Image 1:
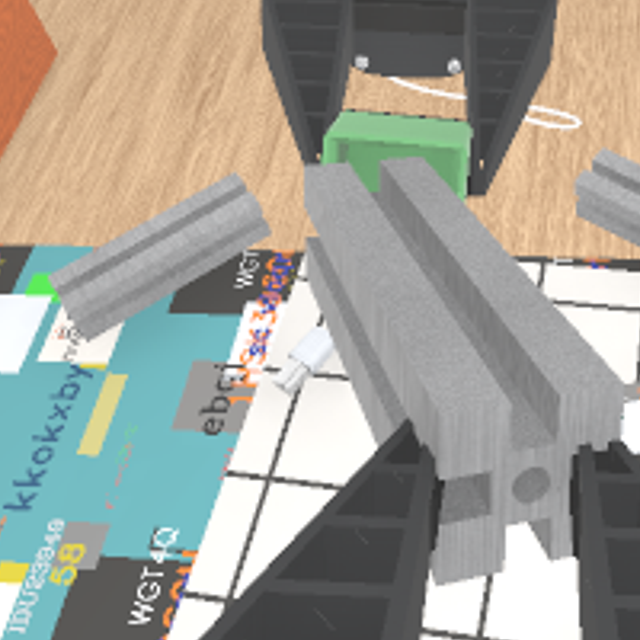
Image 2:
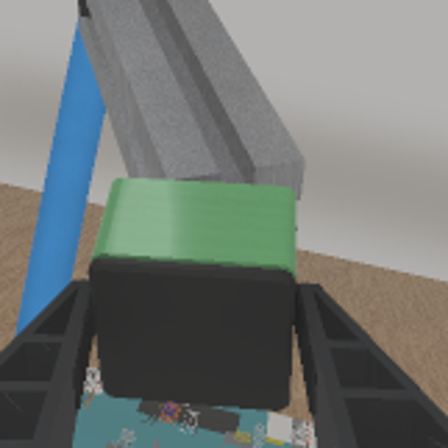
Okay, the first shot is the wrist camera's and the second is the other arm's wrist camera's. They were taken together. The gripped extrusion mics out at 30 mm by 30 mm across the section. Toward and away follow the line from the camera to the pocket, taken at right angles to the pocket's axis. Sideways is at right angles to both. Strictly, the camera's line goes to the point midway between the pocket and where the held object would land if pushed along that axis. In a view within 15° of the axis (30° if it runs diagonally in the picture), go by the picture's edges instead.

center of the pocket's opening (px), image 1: [391, 205]
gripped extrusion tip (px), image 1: [364, 217]
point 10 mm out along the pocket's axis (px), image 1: [386, 218]
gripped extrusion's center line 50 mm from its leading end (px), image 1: [417, 302]
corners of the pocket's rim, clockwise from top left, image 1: [336, 144], [453, 155], [444, 264], [331, 253]
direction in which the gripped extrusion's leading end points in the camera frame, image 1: [-0.34, -0.28, 0.90]
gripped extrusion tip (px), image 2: [234, 224]
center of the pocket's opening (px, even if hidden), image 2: [204, 250]
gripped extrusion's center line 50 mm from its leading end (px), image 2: [175, 96]
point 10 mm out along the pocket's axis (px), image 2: [208, 216]
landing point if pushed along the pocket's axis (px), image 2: [231, 253]
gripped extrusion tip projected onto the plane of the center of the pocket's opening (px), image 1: [369, 205]
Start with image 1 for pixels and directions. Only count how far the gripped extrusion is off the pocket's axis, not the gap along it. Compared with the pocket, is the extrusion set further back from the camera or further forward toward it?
Further back
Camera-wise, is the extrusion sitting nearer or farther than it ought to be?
farther
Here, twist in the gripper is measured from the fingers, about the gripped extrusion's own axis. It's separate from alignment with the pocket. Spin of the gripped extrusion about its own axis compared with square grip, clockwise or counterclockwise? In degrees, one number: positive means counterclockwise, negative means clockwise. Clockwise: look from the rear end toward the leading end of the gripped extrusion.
0
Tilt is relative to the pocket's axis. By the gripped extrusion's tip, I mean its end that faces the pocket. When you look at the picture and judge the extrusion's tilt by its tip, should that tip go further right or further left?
The tip should go further right.
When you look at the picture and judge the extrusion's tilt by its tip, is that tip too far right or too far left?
The tip is too far left.
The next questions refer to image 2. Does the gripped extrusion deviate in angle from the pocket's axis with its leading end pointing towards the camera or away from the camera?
towards
